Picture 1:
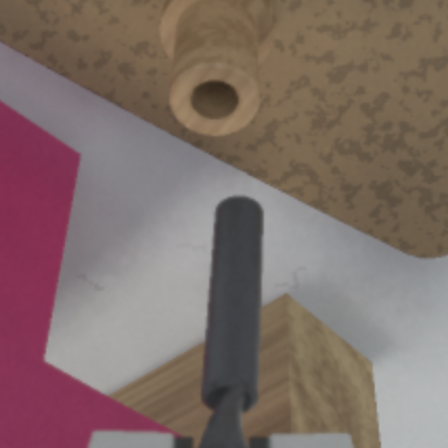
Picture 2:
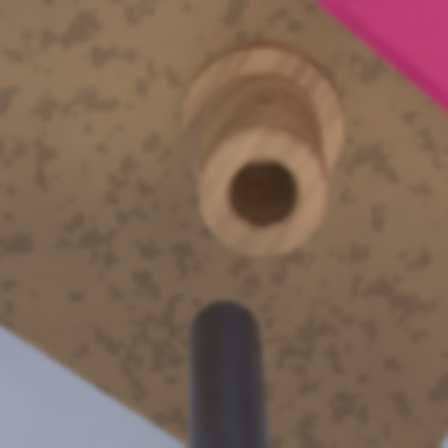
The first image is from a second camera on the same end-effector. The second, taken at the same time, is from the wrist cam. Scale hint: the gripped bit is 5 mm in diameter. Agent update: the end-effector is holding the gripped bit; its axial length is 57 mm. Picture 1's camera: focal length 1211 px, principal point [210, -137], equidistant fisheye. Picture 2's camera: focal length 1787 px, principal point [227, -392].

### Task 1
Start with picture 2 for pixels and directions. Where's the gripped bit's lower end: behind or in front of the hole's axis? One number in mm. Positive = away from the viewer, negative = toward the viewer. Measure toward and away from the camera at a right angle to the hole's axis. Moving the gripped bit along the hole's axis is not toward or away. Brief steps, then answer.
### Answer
Picture 2: leading end at [224, 332], hole at [263, 194]
Picture 1: leading end at [239, 210], hole at [214, 101]
Let g be the gap along the axis, d the offset away from picture 2's camera, and s the offset to the right in picture 2
s ≈ -3.0 mm
In picture 2 it looks 9.0 mm out along the axis: 0.36 g + 0.93 d + 0.03 s = 9.0
In picture 1 it looks 11.2 mm out along the axis: 0.58 g - 0.81 d + 0.03 s = 11.2
Solving: g = 21.5 mm, d = 1.5 mm
=> 1.5
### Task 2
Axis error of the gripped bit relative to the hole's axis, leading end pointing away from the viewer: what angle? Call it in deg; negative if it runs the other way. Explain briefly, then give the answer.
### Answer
If it were straight, the gripped bit would be seen about 25° from end-on
It's seen about 25° from end-on
Its back end leans 25 - 25 = 0°
=> 0
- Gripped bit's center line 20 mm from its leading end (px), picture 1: [231, 353]
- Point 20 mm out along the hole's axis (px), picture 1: [210, 212]
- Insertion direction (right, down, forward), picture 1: [0.02, -0.41, 0.91]
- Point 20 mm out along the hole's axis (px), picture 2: [267, 303]
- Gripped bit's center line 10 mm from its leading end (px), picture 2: [227, 405]
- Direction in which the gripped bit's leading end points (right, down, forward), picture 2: [-0.02, -0.05, 1.00]
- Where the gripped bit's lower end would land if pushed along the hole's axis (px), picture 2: [227, 211]
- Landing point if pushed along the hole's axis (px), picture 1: [240, 91]
